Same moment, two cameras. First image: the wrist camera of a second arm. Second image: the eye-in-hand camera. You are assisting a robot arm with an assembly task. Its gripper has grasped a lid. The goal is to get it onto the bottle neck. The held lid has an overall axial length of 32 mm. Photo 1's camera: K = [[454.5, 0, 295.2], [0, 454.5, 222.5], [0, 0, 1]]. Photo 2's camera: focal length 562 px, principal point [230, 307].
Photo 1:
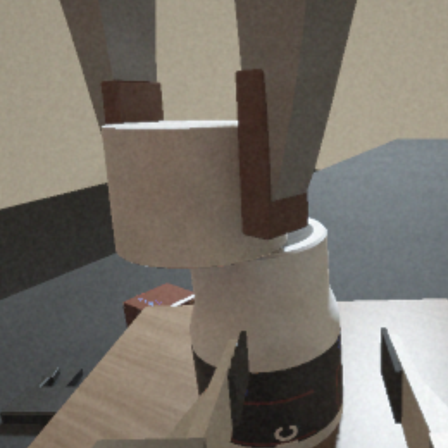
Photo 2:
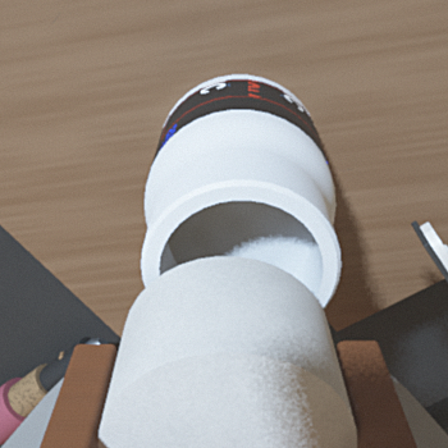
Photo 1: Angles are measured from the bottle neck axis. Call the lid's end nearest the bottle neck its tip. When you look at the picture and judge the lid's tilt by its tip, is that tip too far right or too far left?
The tip is too far left.
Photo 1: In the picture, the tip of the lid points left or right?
left
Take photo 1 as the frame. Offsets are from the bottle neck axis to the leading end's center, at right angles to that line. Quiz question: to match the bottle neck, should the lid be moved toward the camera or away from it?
Away from it
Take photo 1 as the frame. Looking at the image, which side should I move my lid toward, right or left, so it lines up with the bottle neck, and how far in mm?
Right, 15.2 mm
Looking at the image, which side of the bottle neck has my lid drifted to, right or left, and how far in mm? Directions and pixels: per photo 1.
Left, 15.2 mm
